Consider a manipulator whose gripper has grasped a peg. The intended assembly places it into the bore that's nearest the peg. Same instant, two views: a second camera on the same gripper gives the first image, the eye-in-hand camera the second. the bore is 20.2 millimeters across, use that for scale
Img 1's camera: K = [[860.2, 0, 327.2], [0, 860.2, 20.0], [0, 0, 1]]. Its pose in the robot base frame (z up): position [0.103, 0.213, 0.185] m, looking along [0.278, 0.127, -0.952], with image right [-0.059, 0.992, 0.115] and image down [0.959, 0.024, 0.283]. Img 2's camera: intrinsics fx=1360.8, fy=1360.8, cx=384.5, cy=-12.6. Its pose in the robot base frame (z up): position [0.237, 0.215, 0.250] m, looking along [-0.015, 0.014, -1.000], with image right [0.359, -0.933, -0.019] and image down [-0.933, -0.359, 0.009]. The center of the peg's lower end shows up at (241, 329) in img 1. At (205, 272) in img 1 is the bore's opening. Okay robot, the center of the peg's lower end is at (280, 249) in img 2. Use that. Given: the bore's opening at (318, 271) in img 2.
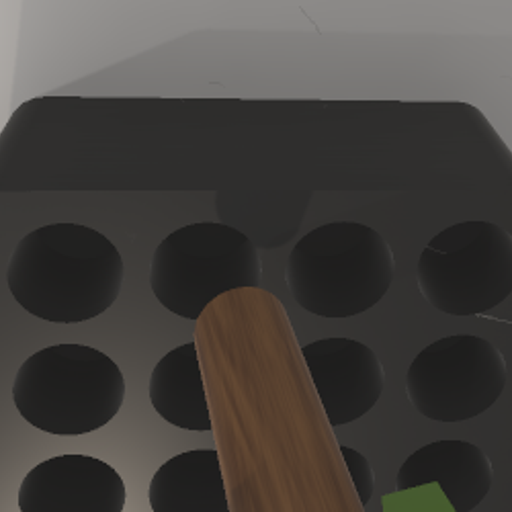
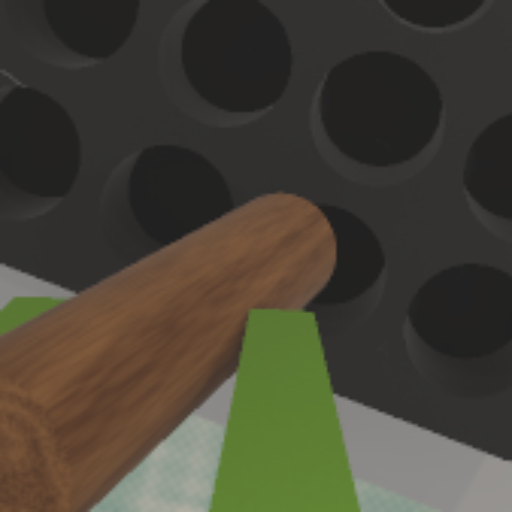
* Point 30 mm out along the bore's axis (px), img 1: (201, 386)
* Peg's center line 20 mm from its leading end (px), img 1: (264, 407)
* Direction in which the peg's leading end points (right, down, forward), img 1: [-0.27, -0.24, 0.93]
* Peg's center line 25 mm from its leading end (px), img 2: (229, 286)
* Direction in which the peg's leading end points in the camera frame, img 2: [0.17, 0.01, 0.98]
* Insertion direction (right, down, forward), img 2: [0.02, -0.01, 1.00]
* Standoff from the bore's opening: 11.8 mm
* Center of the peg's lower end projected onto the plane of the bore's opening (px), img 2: (288, 234)
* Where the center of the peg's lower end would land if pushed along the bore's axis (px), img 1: (240, 289)
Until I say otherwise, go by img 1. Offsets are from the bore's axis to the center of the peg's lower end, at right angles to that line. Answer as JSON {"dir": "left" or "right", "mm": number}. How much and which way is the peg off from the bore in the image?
{"dir": "right", "mm": 6.2}
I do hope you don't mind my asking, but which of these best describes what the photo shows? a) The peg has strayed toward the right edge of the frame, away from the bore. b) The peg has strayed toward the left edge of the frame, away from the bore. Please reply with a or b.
a
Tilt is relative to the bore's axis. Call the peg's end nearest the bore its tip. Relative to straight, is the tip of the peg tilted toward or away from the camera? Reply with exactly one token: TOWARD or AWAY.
AWAY
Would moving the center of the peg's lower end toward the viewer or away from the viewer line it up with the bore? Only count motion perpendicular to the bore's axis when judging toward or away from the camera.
Toward
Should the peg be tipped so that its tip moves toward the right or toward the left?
Its tip should move toward the right.
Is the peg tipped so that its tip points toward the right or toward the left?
Its tip points toward the left.
